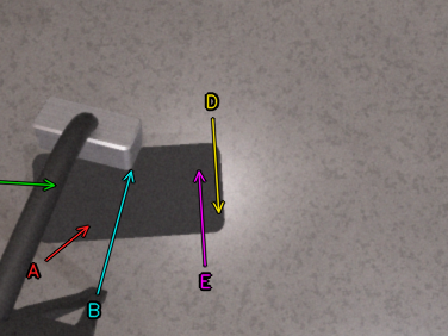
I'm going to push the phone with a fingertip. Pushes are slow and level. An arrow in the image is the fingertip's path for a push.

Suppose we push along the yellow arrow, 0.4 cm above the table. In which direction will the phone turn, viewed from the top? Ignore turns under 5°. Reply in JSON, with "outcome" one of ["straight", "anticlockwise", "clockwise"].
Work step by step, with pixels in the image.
The push goes from (212, 118) to (218, 212).
In the image, it goes mostly down.
The center of mass is at (129, 192).
The push's line passes right of the center of mass.
Pushing down, right of the center of mass, turns it clockwise.
Answer: {"outcome": "clockwise"}
